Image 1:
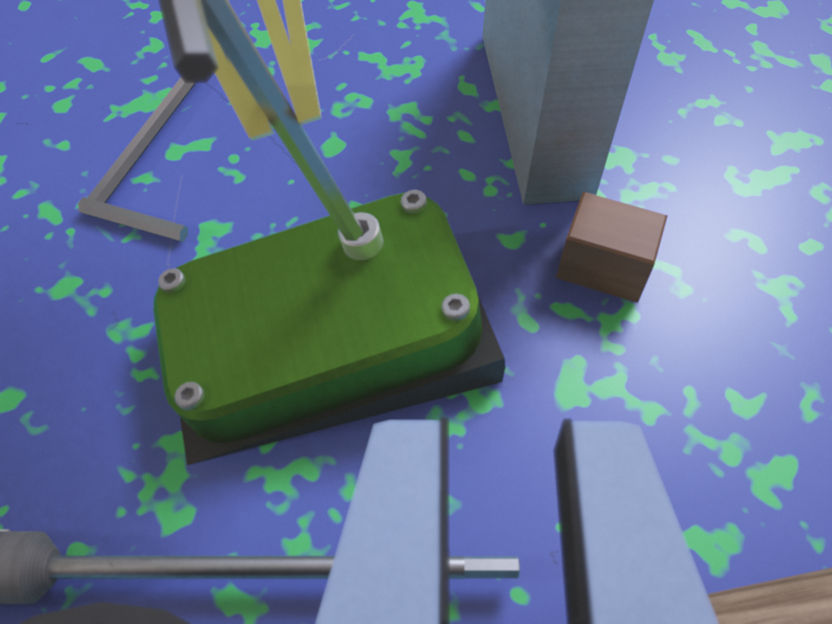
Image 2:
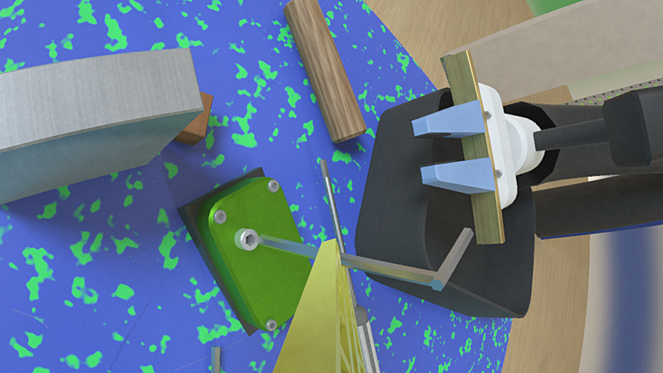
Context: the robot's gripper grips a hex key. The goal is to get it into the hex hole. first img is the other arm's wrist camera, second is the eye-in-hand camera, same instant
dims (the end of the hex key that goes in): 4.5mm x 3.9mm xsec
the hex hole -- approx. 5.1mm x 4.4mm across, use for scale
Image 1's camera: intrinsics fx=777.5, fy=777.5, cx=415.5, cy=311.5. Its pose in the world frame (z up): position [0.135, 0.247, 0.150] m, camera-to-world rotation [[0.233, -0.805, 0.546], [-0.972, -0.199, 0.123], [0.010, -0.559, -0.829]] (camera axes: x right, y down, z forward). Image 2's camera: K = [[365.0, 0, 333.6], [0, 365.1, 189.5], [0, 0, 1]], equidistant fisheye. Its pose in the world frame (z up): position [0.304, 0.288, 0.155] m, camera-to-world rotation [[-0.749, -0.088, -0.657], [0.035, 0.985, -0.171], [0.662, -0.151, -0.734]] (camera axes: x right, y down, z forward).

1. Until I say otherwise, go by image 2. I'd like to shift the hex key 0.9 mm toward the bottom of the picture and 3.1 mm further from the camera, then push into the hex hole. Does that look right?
No. That move goes the wrong way. Tilt the hex key's tail end 3 deg toward the top of the picture and 8 deg nearer to the camera, pivoting on its tip. Move the hex key 0.9 mm toward the bottom of the picture and 3.1 mm nearer to the camera. Then guide it straight in.
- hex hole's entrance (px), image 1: [358, 228]
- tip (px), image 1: [353, 233]
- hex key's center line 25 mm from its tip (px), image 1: [309, 161]
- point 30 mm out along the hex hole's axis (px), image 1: [323, 123]
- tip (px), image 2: [260, 239]
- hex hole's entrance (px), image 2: [250, 240]
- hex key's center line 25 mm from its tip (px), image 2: [307, 251]
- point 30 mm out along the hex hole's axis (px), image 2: [298, 248]
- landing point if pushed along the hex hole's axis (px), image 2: [257, 238]
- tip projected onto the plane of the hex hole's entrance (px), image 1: [356, 240]
